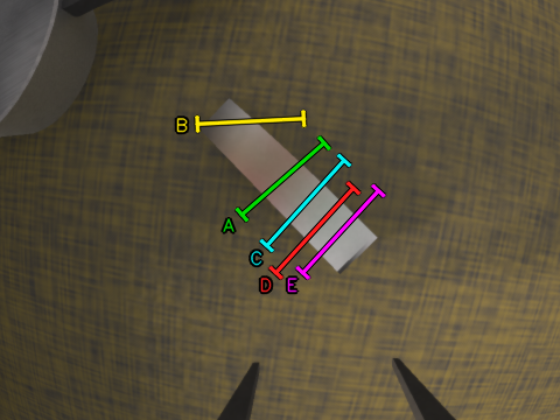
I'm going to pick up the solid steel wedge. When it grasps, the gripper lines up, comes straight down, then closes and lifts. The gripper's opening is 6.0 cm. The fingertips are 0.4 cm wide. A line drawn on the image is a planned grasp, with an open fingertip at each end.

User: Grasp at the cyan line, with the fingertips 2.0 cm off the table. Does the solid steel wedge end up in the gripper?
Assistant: Yes
